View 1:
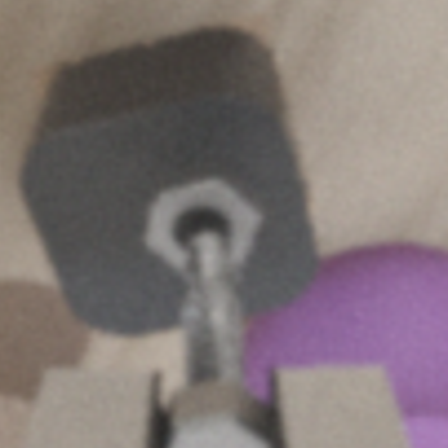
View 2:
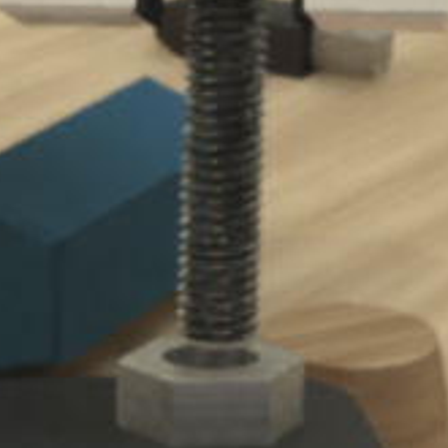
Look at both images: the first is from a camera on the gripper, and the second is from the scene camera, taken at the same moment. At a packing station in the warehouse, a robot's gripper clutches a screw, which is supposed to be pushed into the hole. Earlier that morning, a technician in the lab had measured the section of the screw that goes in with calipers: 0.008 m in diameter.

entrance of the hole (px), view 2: x=210, y=356
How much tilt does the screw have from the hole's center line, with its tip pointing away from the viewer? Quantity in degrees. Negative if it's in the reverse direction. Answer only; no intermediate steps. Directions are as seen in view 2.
0
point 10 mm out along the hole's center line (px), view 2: x=211, y=256
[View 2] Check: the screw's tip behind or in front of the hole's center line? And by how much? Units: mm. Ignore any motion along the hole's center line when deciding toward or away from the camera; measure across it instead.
in front, 3 mm
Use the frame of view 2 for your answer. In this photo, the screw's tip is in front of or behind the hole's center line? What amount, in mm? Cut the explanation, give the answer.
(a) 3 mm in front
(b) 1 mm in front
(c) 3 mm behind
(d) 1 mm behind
a
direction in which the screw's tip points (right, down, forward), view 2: [0.00, 0.97, 0.24]
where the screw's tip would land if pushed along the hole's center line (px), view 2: x=217, y=364
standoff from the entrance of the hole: 2 mm
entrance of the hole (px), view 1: x=202, y=231
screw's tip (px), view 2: x=217, y=340
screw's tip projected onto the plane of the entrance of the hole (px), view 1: x=208, y=245
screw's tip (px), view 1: x=208, y=254
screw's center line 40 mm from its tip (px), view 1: x=216, y=445
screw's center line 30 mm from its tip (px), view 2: x=226, y=31
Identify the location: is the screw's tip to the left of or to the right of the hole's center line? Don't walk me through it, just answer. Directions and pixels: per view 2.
right
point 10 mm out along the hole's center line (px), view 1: x=202, y=269
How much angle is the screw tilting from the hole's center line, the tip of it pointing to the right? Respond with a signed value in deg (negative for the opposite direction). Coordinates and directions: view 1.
-1
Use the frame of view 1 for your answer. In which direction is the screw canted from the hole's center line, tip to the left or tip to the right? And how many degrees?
left, 1°
